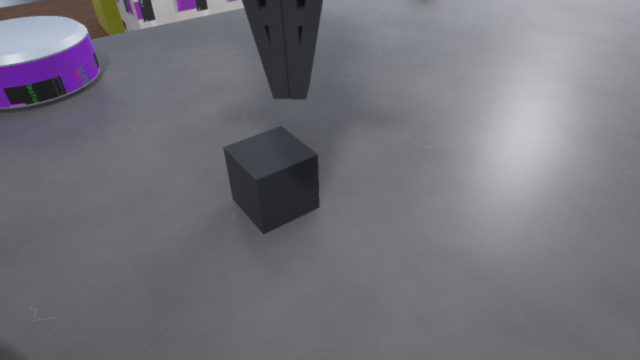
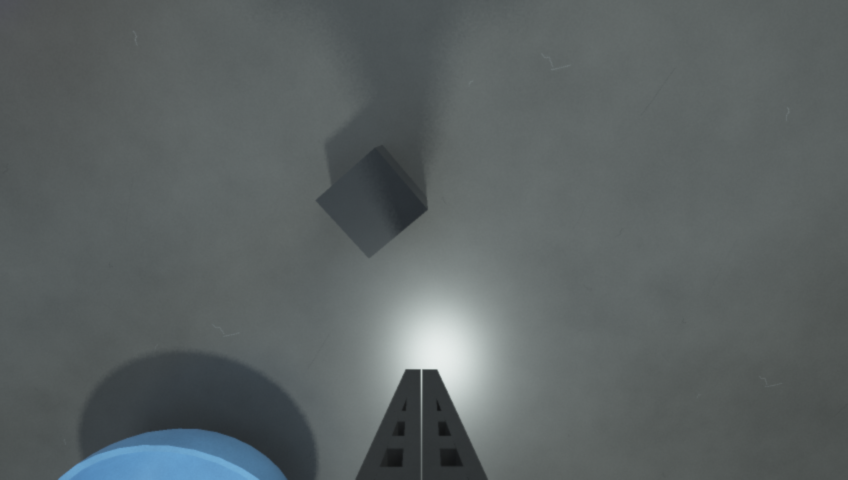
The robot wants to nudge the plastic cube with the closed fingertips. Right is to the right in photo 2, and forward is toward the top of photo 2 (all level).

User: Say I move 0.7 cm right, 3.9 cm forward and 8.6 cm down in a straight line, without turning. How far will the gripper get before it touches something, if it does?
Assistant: About 7.1 cm
